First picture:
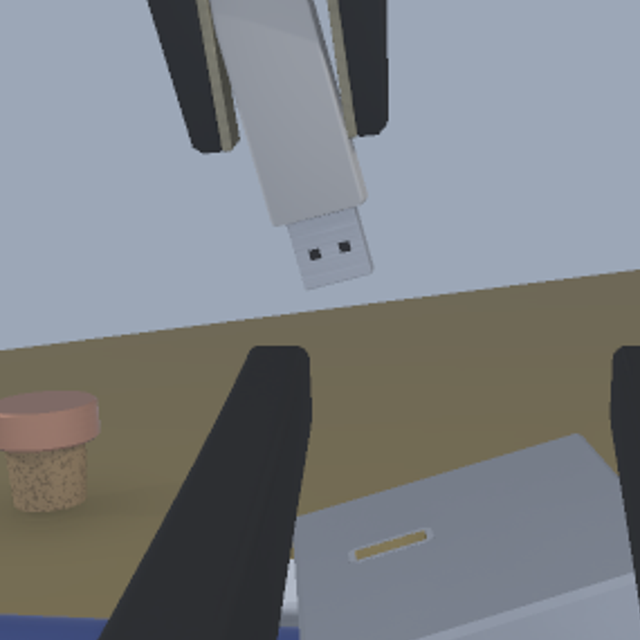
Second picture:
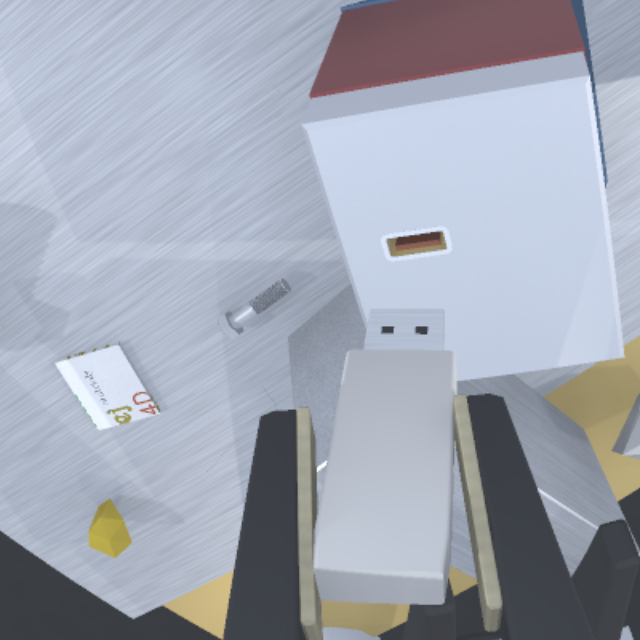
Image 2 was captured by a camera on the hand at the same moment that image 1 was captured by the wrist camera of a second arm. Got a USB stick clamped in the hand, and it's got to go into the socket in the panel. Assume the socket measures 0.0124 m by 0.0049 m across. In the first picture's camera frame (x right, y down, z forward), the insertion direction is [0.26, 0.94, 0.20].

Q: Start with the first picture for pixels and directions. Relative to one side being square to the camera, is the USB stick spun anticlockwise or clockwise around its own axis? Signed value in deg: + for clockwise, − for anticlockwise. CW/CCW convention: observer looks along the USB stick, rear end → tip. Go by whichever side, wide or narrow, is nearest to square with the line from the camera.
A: 9

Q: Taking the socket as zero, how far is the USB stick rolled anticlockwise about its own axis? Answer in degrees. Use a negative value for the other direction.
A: -10

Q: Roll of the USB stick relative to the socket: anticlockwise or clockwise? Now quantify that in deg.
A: 10° clockwise

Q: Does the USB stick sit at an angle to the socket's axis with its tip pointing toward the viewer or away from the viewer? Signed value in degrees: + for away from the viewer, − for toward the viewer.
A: -1

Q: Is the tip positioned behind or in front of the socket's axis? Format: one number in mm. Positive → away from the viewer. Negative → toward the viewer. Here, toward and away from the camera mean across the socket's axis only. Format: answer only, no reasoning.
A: 14.8
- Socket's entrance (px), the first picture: (390, 545)
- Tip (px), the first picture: (340, 280)
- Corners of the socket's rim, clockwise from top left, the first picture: (354, 551), (424, 529), (427, 539), (356, 560)
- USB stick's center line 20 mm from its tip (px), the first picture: (308, 168)
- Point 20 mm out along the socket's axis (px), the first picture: (358, 434)
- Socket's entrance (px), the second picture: (416, 244)
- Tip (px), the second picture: (407, 318)
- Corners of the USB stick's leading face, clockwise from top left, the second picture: (369, 307), (444, 307), (445, 329), (371, 328)
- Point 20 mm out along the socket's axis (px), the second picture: (410, 302)
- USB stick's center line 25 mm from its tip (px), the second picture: (395, 429)
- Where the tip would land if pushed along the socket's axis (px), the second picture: (421, 182)
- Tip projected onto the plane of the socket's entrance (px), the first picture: (406, 511)
